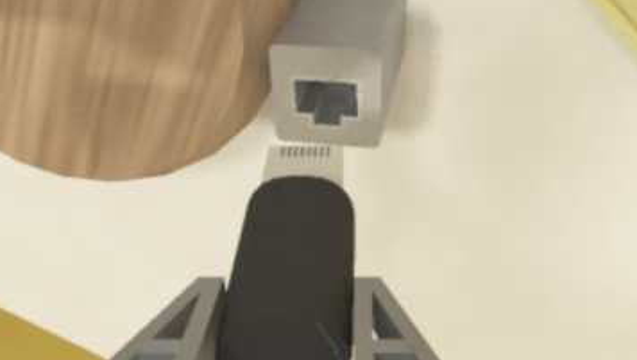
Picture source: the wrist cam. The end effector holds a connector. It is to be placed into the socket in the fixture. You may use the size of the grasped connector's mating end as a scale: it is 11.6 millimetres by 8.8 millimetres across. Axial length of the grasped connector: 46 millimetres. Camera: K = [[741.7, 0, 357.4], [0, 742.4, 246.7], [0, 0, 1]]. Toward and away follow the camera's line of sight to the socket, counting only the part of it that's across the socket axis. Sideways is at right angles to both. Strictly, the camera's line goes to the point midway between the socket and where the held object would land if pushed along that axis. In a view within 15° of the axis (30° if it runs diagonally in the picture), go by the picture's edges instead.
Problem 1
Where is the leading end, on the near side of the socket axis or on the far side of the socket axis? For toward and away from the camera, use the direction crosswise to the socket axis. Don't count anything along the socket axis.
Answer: Near side
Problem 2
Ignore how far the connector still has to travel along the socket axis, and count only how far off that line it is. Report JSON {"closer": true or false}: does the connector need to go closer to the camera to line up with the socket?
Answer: {"closer": false}
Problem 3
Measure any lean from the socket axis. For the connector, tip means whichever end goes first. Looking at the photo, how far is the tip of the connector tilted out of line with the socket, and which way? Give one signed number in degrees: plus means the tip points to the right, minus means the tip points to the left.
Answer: -7°
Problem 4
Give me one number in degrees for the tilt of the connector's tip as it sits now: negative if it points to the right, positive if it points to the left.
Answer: +7°
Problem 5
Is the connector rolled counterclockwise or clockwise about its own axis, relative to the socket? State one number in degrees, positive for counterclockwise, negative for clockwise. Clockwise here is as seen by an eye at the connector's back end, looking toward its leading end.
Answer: 0
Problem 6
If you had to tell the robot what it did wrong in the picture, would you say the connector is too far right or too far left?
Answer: I'd say it's too far right.
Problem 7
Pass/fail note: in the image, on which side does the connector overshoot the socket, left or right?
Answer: Right
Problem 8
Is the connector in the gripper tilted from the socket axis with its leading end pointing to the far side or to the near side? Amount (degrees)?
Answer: Far side, 8°
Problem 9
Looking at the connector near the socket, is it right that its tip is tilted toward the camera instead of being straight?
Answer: No
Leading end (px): (307, 163)
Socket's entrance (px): (326, 98)
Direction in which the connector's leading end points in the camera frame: [0.00, -0.56, 0.83]
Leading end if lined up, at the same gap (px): (295, 171)
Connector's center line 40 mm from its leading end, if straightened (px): (234, 344)
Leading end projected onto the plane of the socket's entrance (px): (336, 90)
